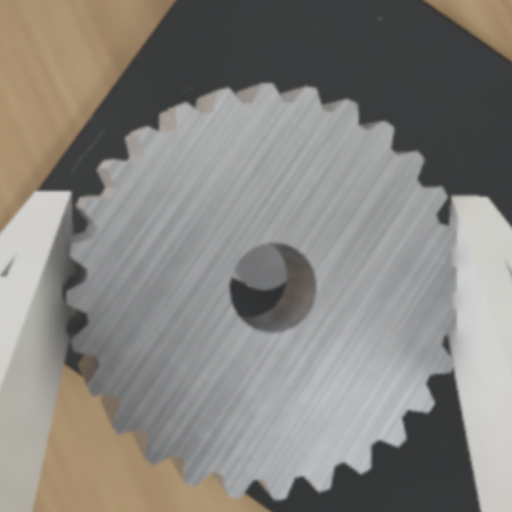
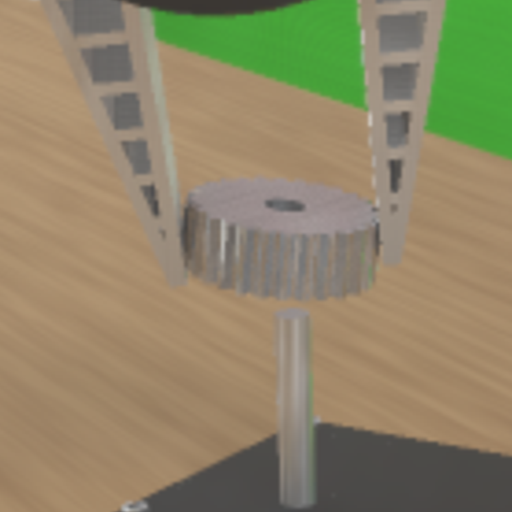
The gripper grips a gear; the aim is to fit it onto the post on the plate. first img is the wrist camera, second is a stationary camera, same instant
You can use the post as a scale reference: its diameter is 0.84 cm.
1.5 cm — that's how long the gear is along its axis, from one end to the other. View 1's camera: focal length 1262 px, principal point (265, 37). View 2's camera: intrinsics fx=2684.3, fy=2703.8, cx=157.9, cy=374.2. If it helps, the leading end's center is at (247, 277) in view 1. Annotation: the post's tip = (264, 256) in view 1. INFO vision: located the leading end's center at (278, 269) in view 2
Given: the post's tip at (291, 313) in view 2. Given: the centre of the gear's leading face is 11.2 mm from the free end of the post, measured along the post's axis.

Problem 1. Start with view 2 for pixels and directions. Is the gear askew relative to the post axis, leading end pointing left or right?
Left
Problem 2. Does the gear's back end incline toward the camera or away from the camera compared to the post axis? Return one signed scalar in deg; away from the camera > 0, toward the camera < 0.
-3
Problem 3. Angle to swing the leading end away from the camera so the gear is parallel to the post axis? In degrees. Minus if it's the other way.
-3
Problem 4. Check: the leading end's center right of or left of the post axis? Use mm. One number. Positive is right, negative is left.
-2.8
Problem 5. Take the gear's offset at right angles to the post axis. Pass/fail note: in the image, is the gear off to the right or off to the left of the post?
Off to the left
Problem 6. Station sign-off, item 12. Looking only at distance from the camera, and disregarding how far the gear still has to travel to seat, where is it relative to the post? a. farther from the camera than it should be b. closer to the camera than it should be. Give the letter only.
b
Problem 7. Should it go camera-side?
No.
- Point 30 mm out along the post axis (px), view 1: (283, 259)
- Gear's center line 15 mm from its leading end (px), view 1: (273, 287)
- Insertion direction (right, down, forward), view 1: [-0.07, 0.16, 0.98]
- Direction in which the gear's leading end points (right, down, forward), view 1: [-0.20, 0.11, 0.97]
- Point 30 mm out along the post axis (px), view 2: (287, 186)
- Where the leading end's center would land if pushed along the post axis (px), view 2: (279, 316)
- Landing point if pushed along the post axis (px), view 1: (242, 275)
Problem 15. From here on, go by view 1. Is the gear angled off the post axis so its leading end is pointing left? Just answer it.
Yes
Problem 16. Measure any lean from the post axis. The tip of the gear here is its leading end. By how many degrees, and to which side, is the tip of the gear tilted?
8° to the left
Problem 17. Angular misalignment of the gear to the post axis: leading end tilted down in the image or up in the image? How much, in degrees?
Up, 3 degrees
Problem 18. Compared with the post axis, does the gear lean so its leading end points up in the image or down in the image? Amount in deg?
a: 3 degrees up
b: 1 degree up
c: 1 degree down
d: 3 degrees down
a
